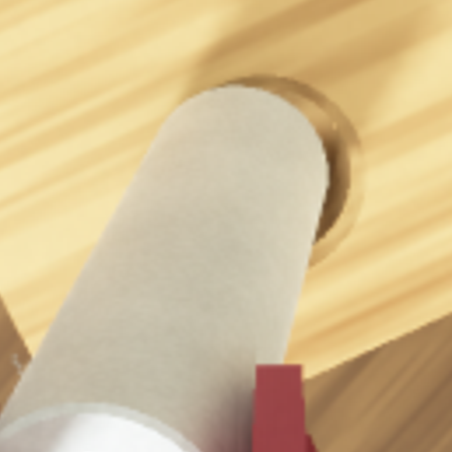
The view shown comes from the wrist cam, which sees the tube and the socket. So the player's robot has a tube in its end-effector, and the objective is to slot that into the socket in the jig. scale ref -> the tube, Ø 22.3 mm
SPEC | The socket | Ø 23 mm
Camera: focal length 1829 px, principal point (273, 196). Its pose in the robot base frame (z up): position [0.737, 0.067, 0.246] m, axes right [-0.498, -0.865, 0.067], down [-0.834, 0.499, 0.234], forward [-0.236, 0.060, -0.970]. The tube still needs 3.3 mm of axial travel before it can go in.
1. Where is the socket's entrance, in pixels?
(262, 179)
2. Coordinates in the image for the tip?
(238, 172)
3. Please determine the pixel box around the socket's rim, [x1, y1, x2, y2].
[171, 90, 352, 266]
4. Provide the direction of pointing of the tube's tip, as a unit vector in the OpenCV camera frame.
[0.11, -0.34, 0.94]
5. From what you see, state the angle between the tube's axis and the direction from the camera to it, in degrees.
20
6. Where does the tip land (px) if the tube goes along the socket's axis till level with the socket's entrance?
(237, 166)
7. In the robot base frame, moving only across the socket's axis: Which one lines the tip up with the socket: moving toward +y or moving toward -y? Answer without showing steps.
-y
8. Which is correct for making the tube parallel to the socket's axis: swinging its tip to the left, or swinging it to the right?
left
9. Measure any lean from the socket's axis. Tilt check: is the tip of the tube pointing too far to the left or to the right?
right
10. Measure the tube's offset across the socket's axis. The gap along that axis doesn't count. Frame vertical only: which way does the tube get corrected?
Toward the bottom
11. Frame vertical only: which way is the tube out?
Toward the top
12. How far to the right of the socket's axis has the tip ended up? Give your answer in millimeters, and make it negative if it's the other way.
-3.2
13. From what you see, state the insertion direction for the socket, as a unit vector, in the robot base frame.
[0.00, 0.00, -1.00]
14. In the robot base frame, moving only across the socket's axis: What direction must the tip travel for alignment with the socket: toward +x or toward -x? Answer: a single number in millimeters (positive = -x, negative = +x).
3.1
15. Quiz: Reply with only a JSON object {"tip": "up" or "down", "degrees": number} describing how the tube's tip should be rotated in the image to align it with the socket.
{"tip": "down", "degrees": 6}
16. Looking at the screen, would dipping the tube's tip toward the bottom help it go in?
Yes
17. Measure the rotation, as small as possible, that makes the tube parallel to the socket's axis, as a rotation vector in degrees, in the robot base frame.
[12, 0, 0]
